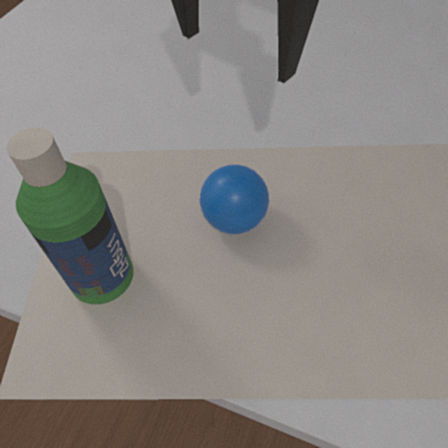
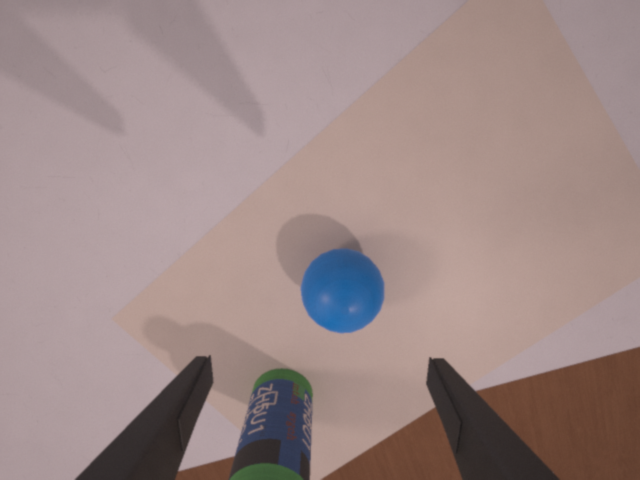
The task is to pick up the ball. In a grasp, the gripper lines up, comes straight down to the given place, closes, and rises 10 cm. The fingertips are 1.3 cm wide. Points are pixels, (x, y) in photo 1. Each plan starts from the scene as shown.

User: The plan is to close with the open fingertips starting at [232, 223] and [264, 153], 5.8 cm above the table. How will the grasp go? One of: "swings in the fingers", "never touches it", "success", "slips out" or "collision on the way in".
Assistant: slips out

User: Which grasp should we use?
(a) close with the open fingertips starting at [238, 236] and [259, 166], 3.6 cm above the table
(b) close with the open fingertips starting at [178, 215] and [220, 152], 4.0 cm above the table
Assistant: (a)

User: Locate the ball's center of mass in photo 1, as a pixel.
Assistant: [234, 199]
